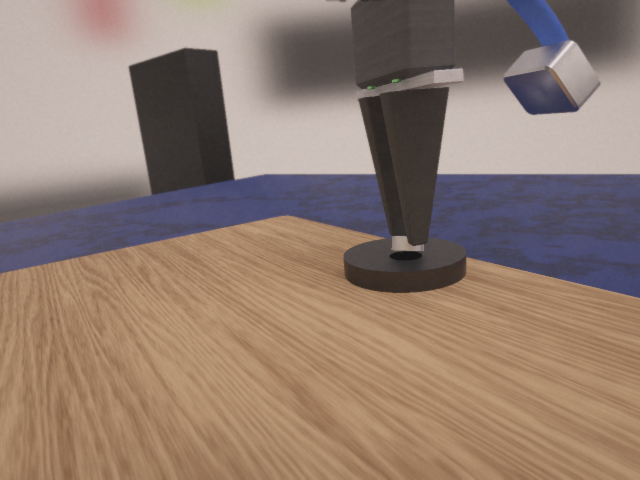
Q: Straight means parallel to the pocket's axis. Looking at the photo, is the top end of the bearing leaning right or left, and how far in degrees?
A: Right, 3.8°
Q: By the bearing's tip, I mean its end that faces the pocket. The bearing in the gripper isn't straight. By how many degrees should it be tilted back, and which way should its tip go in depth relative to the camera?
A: 15.6°, tip away from the camera
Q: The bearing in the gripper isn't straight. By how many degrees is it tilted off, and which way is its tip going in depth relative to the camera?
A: 15.6°, tip toward the camera
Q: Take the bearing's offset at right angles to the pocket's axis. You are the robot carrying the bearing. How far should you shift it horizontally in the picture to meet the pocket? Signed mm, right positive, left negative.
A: -1 mm
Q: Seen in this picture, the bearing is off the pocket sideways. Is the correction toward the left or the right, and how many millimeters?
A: Toward the left, 1 mm
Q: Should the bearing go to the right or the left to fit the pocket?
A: It should go to the left.
